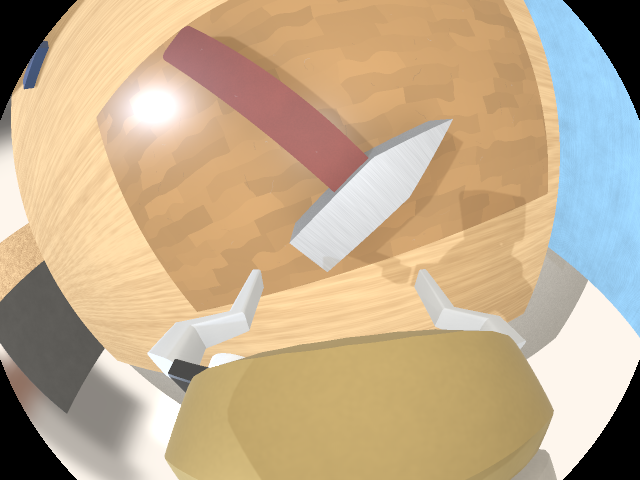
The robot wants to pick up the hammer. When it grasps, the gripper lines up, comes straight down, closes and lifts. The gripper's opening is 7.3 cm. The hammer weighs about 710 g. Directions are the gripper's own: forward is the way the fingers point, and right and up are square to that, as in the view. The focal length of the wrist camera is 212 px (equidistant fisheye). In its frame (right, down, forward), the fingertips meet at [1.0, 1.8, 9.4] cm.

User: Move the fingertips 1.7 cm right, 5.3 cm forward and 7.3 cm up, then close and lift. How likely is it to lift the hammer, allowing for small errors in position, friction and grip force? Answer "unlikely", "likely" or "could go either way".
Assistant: unlikely

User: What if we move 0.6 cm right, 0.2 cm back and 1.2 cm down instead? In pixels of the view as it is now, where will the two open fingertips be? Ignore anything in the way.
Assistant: [277, 301] and [422, 298]

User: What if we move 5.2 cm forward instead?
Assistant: [280, 232] and [388, 233]

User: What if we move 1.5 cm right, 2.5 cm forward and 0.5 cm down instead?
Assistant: [300, 260] and [421, 260]

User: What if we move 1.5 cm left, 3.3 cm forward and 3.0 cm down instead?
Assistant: [258, 284] and [367, 285]

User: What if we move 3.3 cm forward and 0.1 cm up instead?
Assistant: [275, 244] and [397, 245]

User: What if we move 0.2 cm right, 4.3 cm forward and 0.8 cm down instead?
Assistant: [282, 249] and [392, 250]

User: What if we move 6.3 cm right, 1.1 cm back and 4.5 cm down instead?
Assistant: [383, 353] and [481, 335]

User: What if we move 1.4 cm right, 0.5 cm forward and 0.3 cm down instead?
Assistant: [293, 279] and [433, 277]
